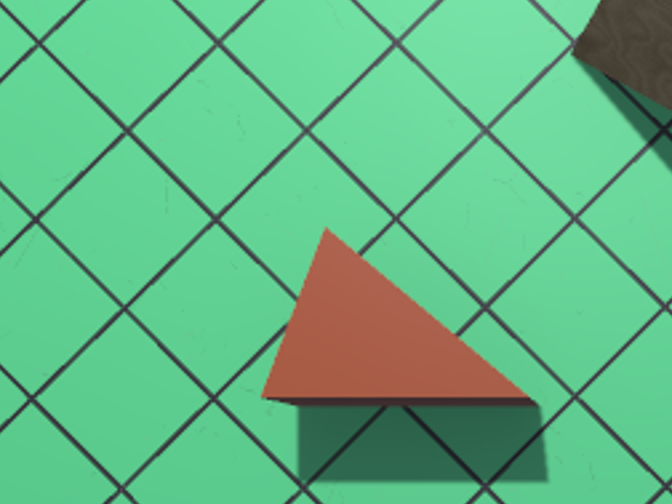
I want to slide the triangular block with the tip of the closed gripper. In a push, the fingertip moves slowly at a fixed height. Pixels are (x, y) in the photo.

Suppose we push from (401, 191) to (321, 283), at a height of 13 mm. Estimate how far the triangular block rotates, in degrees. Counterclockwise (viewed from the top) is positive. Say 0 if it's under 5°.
35
